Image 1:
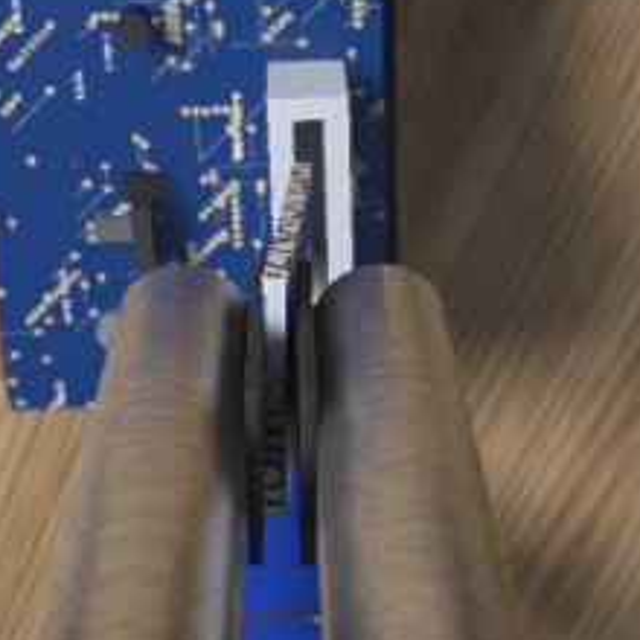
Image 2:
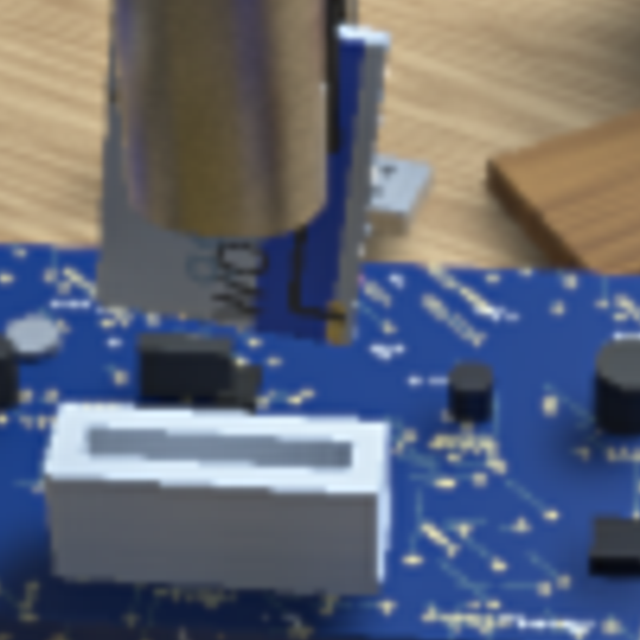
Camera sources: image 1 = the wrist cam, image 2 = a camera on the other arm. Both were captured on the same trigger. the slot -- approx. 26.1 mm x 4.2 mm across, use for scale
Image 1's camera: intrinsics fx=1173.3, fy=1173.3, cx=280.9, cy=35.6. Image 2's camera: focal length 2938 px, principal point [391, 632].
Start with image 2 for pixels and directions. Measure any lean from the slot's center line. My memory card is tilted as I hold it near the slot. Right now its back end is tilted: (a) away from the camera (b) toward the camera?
a
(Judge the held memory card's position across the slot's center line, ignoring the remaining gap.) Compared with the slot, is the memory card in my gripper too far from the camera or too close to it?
It's too far from the camera.
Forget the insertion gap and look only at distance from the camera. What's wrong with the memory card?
Too far from the camera.
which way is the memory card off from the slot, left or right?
right
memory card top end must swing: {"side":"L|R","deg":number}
{"side":"L","deg":7}
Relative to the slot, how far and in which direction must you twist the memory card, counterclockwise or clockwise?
Twist it 2° counterclockwise.
